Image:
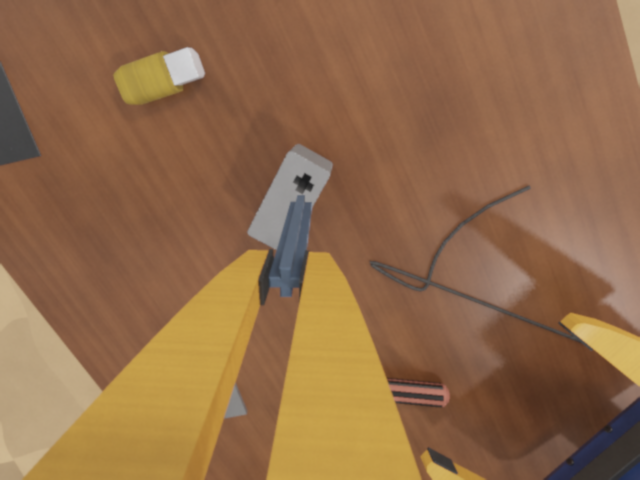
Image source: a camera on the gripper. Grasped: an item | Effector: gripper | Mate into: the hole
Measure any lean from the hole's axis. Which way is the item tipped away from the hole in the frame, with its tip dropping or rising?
rising

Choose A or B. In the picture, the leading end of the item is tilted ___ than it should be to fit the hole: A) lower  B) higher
B

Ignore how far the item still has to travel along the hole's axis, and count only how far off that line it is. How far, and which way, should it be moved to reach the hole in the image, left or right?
3.0 mm left

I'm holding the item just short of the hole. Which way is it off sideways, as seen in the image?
Right.

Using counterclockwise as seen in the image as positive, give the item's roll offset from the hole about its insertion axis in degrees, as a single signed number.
28

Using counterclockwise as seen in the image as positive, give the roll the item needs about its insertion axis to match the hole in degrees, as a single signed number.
-28

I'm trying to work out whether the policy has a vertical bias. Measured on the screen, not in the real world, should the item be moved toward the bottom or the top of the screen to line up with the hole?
Top
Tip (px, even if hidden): [301, 205]
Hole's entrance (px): [303, 183]
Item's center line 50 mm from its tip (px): [293, 243]
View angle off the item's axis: 18°
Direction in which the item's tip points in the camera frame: [0.02, -0.39, 0.92]
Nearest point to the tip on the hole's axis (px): [295, 199]
